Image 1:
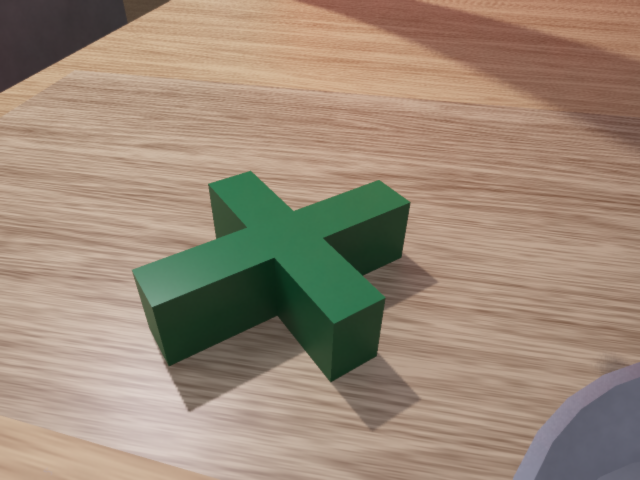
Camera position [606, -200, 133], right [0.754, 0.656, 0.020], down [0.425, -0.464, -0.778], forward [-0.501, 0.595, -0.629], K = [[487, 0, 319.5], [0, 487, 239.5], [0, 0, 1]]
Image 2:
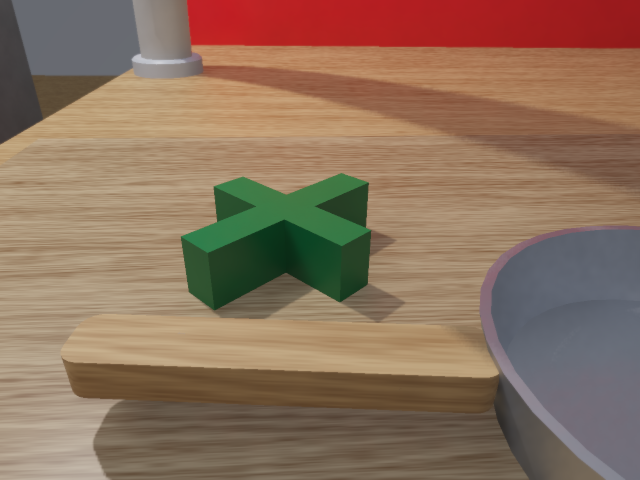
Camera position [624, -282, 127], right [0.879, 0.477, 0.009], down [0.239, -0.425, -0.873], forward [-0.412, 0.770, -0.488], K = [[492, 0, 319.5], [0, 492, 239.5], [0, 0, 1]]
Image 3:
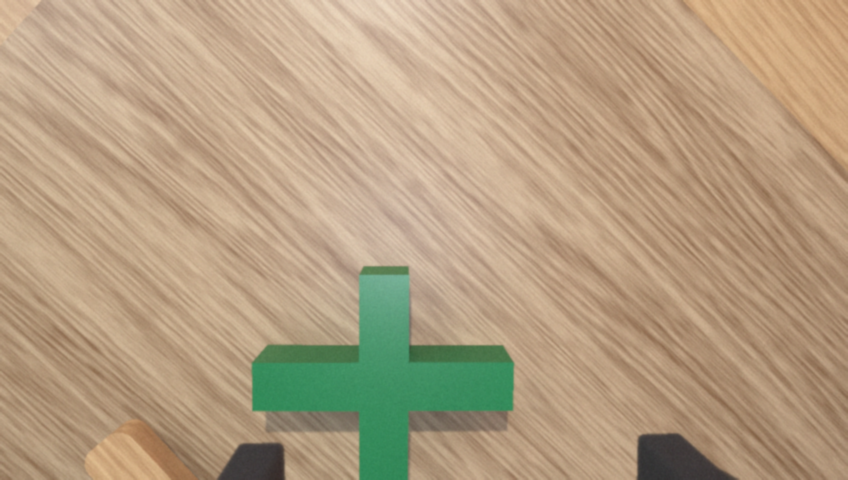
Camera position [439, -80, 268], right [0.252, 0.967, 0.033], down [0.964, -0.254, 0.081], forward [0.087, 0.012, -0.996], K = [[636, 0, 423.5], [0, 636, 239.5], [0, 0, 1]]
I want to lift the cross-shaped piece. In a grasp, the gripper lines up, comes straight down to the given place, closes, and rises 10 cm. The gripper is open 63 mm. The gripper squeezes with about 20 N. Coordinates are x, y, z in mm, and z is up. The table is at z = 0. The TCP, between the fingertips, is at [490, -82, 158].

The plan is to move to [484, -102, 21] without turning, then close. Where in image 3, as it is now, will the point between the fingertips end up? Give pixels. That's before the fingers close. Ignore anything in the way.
[376, 315]

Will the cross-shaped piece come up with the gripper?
Yes
